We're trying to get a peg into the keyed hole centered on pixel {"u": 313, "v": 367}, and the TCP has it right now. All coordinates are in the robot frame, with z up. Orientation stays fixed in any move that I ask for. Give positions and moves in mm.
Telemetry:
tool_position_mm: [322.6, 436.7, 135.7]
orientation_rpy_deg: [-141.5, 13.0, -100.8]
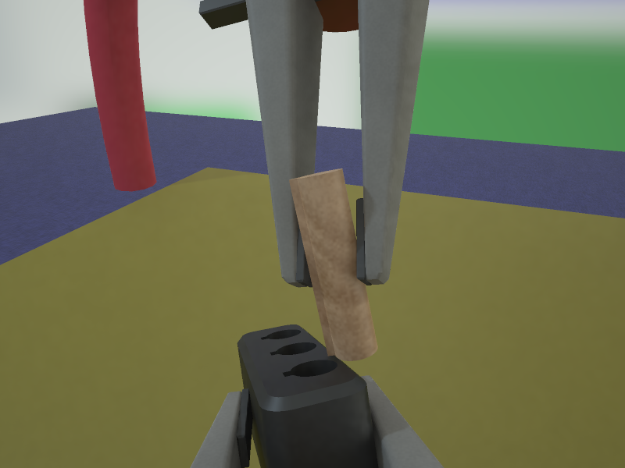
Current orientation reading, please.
[-141.5, 13.0, -100.8]
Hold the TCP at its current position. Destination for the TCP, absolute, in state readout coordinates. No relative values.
[322.6, 436.7, 135.7]
